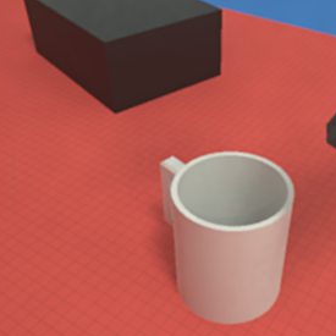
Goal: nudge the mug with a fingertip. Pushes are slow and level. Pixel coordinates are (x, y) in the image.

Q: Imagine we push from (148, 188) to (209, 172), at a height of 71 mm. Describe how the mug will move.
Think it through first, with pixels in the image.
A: In the image, it goes mostly right.
The center of mass is at (223, 239). Projected to the push's height, it's at (224, 204).
The push's line passes above the center of mass.
Pushing right, above the center of mass, turns it clockwise.
Answer: It slides, and turns clockwise by about 35° (seen from above).
